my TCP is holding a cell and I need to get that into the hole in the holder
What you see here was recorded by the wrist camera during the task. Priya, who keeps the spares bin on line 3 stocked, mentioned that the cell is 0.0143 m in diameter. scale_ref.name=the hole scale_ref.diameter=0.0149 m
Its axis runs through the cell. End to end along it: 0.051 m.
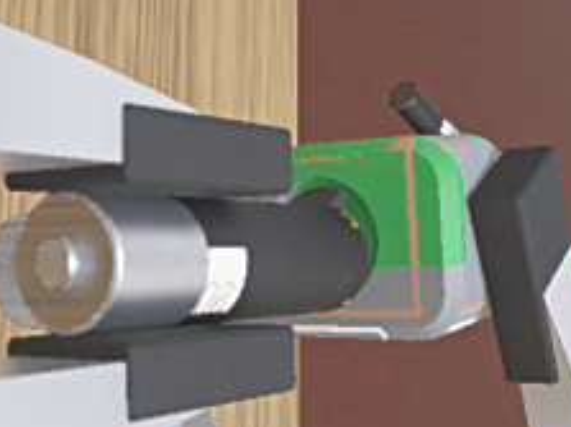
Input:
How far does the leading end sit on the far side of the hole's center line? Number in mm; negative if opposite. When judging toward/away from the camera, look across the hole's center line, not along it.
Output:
-1
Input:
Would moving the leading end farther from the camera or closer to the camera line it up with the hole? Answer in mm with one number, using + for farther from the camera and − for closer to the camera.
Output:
1
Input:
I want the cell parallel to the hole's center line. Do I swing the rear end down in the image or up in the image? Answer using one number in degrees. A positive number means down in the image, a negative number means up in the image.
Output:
5.5
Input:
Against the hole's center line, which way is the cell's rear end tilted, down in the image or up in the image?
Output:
Up
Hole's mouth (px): (319, 241)
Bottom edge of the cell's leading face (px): (329, 312)
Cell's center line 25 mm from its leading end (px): (212, 260)
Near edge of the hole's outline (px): (367, 231)
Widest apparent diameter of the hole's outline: 109 px
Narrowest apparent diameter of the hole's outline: 95 px
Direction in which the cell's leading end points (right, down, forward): [0.60, 0.00, 0.80]
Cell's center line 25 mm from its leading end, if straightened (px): (215, 281)
